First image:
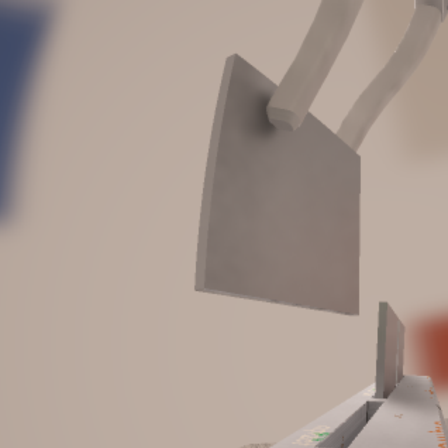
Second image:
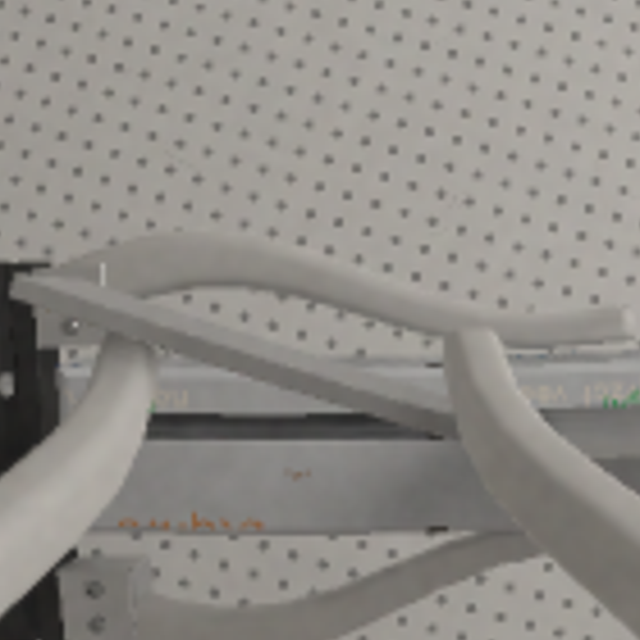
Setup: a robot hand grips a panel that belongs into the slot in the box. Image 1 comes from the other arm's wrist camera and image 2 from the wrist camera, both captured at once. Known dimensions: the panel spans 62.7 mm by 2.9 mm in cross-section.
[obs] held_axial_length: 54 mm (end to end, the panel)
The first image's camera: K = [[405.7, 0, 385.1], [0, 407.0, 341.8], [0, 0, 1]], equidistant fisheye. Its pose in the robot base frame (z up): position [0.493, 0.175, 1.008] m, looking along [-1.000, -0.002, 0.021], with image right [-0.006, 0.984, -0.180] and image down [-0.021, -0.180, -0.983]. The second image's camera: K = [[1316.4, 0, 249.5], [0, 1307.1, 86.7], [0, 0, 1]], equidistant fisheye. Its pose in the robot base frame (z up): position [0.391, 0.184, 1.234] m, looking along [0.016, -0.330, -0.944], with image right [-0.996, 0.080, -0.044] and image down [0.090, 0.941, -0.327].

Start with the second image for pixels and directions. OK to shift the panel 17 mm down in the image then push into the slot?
Not yet. Tilt the panel's back end 2.7 degrees down in the image, pivoting on its leading end. Turn it 18.0 degrees counterclockwise, as seen from its back end. Then make that move, and push it straight in.

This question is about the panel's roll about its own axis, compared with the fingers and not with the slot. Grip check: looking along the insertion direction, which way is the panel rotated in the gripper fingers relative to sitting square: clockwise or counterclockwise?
Clockwise

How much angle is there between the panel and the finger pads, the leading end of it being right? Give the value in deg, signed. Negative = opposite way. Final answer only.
+0.1
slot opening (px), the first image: (360,417)
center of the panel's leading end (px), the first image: (296,306)
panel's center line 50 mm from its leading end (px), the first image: (305,126)
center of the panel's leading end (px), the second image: (263,348)
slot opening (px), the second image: (267,427)
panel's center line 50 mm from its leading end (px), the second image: (256,365)
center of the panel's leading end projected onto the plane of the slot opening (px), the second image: (265,335)
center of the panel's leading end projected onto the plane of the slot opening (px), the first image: (292,412)

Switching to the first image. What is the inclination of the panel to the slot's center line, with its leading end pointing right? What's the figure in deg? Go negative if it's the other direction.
+2.6

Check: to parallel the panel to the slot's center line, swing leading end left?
yes

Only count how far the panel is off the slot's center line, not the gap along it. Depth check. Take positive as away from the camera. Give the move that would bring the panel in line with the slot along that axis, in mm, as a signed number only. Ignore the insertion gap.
-4

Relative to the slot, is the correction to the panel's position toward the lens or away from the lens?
Toward the lens
